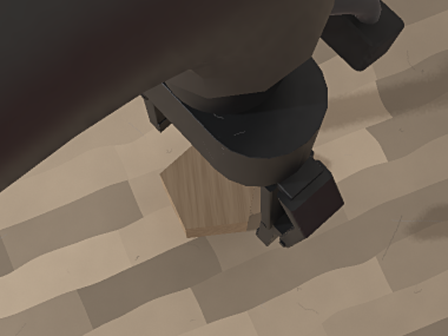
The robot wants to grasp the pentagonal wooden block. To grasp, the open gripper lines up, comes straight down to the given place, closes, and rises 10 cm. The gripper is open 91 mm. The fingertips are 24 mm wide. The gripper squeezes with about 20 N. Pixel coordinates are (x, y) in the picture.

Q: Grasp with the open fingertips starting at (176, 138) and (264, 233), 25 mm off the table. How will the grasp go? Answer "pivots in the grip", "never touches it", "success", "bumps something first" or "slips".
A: success
